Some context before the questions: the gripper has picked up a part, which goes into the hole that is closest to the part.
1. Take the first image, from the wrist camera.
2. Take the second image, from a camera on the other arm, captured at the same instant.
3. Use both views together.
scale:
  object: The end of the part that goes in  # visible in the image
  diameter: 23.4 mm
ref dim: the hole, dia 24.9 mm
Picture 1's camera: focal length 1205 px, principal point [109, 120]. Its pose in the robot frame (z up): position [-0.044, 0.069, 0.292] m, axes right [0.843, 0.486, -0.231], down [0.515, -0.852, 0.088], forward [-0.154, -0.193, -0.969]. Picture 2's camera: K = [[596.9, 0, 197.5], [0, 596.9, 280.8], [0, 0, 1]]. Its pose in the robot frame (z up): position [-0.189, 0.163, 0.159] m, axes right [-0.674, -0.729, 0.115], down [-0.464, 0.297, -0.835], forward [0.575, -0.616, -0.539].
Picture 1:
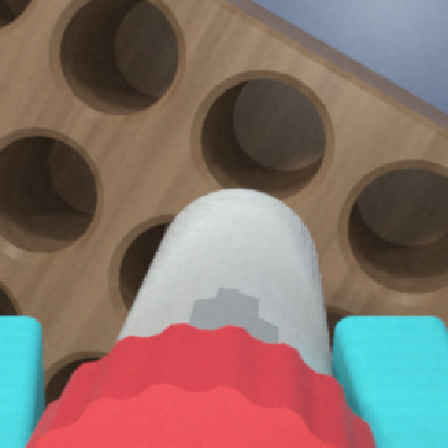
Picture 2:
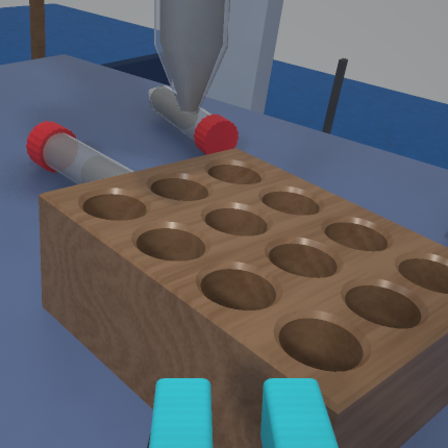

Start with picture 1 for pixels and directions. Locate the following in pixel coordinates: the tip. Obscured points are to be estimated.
[242, 237]

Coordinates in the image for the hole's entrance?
[261, 142]

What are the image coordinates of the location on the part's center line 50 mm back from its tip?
[229, 322]

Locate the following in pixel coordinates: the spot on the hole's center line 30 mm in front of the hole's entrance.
[242, 160]

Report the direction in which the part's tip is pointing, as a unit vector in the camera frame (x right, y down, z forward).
[0.14, -0.11, 0.98]

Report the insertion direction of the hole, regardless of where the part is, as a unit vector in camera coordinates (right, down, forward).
[0.23, -0.09, 0.97]

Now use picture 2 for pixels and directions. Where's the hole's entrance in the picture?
[171, 240]

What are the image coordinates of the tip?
[189, 112]

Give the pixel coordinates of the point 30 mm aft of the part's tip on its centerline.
[192, 14]

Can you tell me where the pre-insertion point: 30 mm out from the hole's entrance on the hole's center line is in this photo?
[179, 161]

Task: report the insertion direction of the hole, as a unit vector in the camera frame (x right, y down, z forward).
[-0.11, 0.83, 0.54]

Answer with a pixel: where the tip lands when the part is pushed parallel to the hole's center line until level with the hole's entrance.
[177, 226]

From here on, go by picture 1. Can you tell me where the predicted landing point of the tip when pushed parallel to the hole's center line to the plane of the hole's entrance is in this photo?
[269, 197]

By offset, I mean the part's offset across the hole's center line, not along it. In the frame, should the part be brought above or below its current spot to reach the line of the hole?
Above

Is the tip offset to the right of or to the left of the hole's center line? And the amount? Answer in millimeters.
right, 1.7 mm

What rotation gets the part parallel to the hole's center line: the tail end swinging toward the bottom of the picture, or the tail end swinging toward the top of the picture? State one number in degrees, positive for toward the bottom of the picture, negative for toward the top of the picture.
-1.3

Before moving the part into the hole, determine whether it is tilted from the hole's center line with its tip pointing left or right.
left

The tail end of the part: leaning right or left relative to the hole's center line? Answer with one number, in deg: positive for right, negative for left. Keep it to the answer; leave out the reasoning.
5.4
